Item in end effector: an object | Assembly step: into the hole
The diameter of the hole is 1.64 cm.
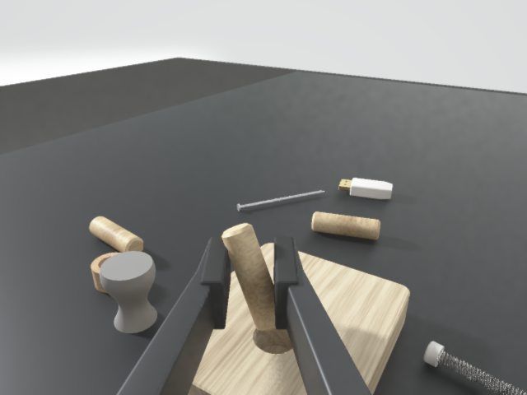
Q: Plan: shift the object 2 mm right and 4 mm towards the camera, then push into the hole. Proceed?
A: No. Tilt the object's top 20 degrees right and 18 degrees towards the camera, pivoting on its bottom. Then make that move, and guide it straight in.
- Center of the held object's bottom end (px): (271, 324)
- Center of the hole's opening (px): (275, 336)
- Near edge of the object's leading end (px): (270, 330)
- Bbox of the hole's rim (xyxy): [255, 322, 295, 352]
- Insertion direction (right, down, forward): [0.00, 0.90, 0.44]
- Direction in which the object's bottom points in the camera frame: [0.34, 0.93, 0.12]
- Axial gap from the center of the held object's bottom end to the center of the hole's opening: 2 mm
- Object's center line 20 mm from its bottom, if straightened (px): (272, 285)
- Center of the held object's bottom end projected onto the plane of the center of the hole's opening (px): (271, 329)
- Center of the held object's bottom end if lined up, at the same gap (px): (275, 331)
